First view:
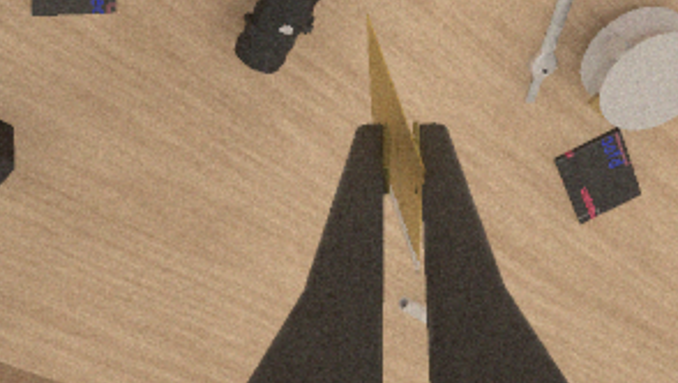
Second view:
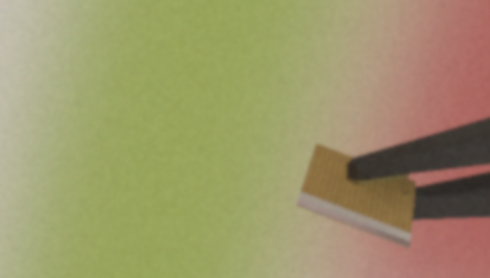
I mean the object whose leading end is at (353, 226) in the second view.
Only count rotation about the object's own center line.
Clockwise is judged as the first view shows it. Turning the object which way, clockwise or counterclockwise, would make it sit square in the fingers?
Clockwise

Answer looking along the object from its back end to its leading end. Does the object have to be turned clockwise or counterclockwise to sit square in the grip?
Clockwise
